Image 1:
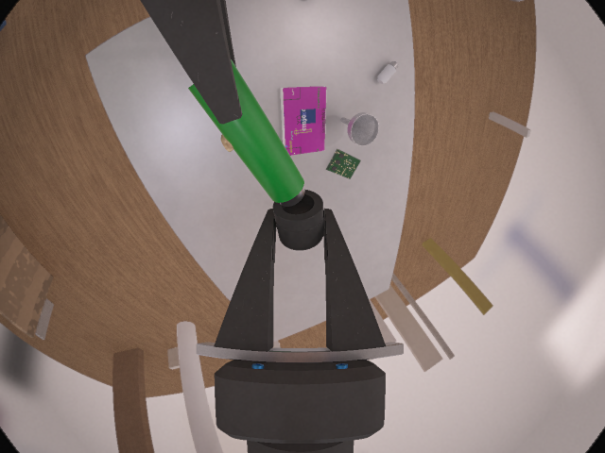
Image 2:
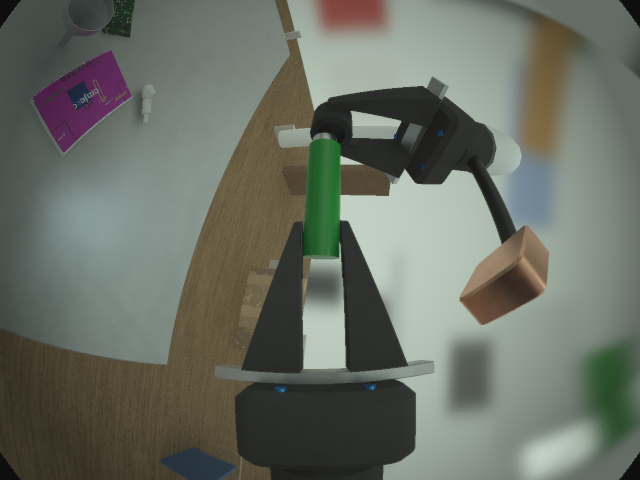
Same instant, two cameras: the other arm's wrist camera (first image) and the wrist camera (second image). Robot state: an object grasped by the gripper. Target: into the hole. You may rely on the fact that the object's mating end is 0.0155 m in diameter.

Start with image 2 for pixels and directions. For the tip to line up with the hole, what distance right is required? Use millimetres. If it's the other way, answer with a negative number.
3.7

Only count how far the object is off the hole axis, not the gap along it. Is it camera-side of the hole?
No.

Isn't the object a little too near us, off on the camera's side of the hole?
No

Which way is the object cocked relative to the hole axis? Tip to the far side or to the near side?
near side

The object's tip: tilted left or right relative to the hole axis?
left

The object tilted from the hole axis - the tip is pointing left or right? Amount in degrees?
3.6 degrees left
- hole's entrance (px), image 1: [297, 203]
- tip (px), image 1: [292, 196]
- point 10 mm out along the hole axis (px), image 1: [296, 188]
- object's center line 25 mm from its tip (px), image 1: [269, 162]
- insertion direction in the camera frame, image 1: [0.07, 0.71, 0.70]
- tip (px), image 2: [325, 139]
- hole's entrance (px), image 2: [331, 134]
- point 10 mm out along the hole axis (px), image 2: [330, 143]
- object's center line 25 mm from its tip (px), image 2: [323, 173]
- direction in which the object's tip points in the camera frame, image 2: [0.04, -0.98, 0.19]
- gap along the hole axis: 2.7 mm
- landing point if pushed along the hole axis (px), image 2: [325, 136]
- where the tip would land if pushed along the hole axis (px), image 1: [292, 200]
